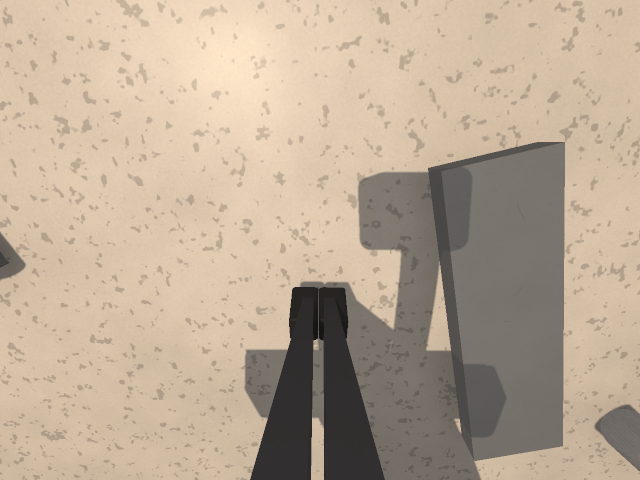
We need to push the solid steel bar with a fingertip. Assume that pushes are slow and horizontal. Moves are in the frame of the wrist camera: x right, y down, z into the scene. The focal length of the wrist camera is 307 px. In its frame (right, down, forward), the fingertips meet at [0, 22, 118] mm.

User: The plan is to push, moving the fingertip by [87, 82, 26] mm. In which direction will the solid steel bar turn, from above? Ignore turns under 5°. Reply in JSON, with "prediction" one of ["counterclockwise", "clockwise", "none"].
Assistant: {"prediction": "counterclockwise"}

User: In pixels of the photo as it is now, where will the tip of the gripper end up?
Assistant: [503, 460]

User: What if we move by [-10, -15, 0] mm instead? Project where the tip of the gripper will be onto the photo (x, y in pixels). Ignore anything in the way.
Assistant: [292, 258]
